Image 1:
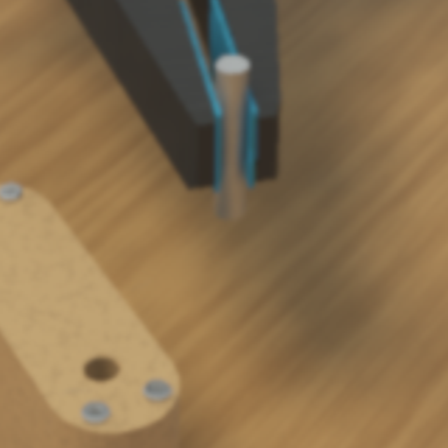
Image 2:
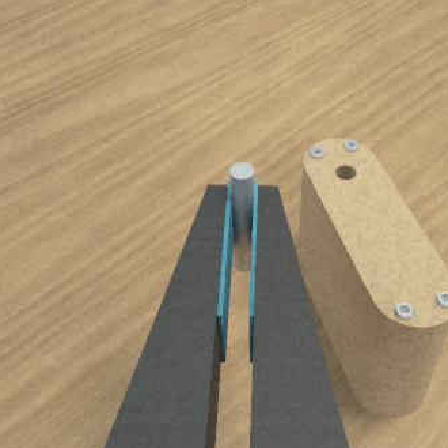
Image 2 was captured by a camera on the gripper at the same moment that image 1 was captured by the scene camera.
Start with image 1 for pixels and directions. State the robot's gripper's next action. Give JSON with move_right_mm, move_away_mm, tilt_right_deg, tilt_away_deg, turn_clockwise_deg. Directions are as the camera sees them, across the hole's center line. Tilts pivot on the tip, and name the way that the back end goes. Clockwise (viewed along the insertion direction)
{"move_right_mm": -21.7, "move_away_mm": -38.9, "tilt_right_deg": 0, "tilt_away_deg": 0, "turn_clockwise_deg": 0}
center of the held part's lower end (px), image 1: (229, 210)
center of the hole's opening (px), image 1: (101, 368)
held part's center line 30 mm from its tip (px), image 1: (232, 69)
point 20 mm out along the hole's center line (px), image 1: (97, 275)
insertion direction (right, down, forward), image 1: [0.10, 0.74, 0.66]
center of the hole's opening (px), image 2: (345, 171)
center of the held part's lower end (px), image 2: (244, 263)
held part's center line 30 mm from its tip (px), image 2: (241, 174)
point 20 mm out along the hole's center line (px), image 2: (352, 116)
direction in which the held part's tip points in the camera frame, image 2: [-0.01, 0.70, 0.71]
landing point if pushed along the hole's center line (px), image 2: (244, 266)
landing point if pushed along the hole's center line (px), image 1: (229, 216)
